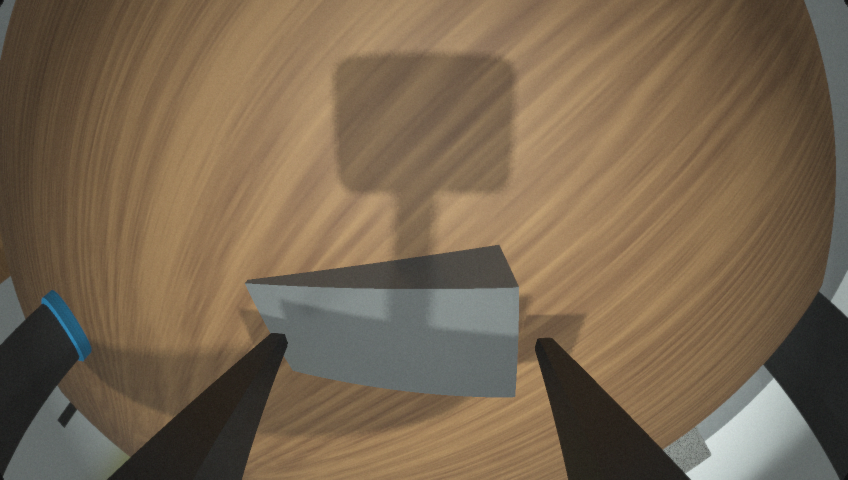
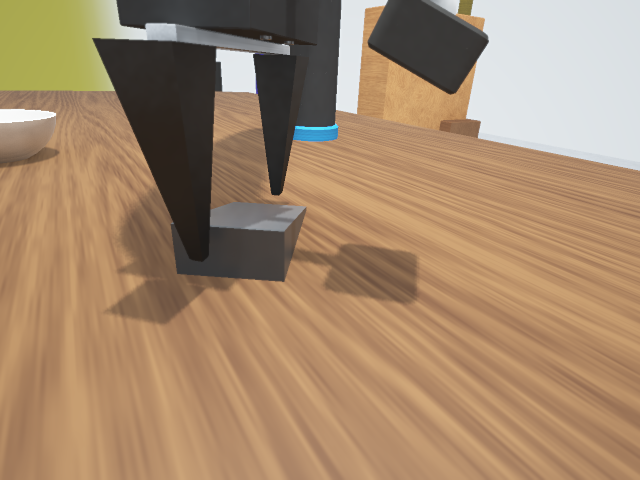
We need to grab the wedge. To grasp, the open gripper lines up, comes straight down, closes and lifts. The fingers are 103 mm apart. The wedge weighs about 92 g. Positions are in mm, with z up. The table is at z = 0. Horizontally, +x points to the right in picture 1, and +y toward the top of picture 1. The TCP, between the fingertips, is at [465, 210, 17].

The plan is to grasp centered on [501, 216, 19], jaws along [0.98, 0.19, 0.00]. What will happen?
It slips out of the fingers as they lift.
